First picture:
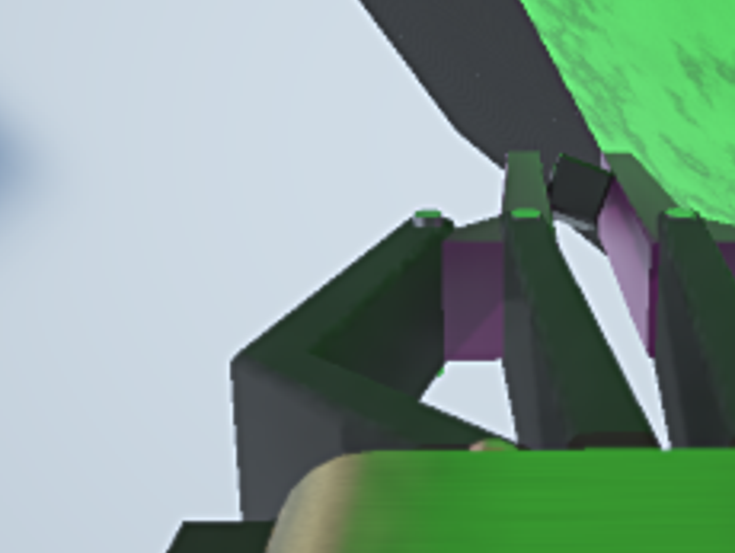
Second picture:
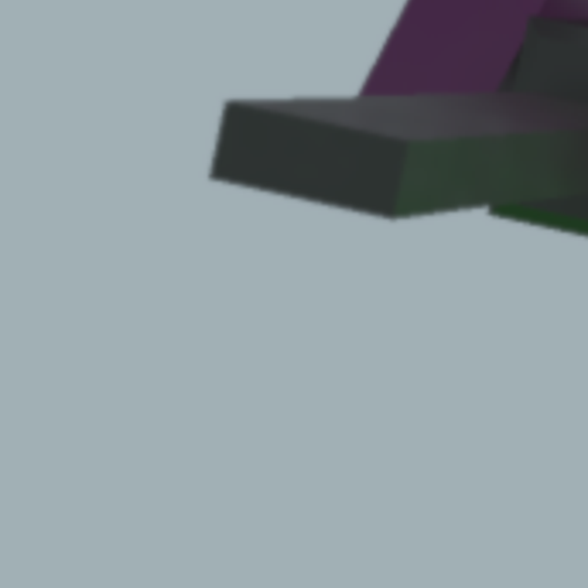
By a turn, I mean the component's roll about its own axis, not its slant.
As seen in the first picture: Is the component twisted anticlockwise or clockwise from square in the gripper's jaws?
Clockwise
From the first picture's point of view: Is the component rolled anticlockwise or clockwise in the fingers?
Clockwise
